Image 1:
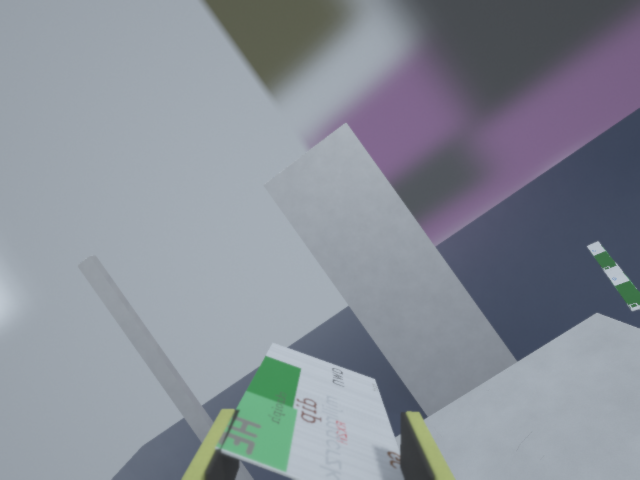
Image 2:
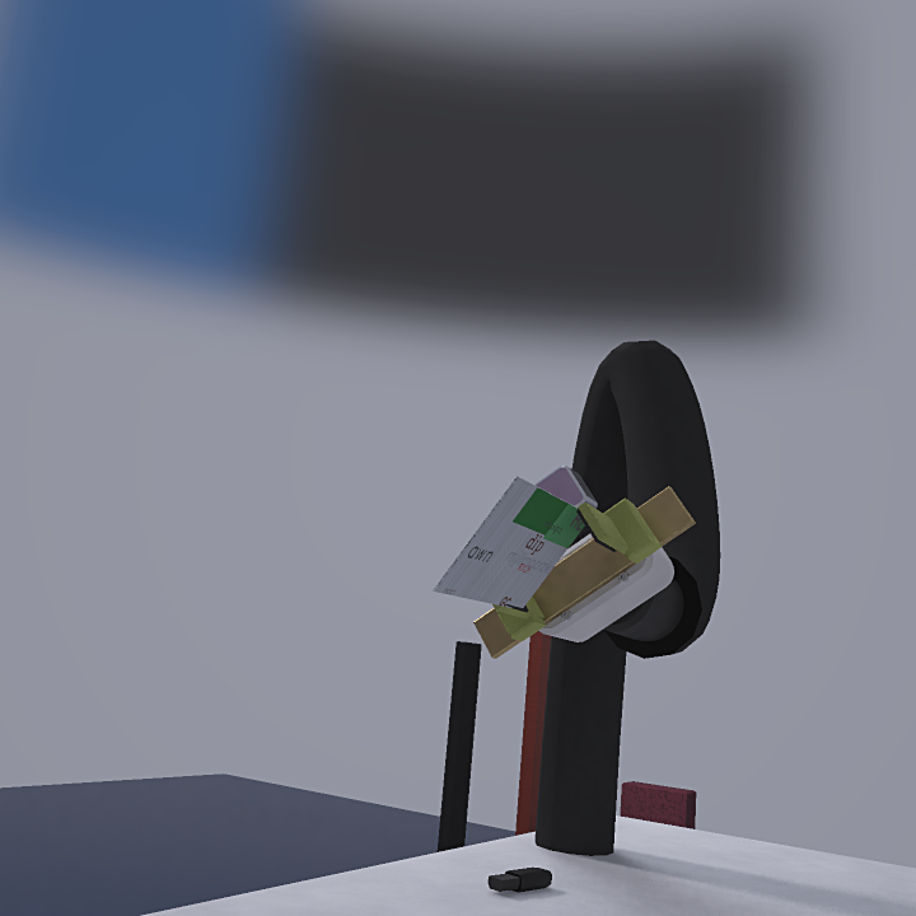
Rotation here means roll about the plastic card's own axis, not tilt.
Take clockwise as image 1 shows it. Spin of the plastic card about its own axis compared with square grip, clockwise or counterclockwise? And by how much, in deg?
19° clockwise

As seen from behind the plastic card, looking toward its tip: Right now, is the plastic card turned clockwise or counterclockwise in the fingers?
Clockwise

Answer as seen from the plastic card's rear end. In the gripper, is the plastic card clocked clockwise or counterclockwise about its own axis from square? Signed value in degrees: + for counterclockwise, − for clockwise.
-19

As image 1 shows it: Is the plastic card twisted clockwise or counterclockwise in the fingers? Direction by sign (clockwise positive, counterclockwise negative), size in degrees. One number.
19

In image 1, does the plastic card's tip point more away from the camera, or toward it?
Away
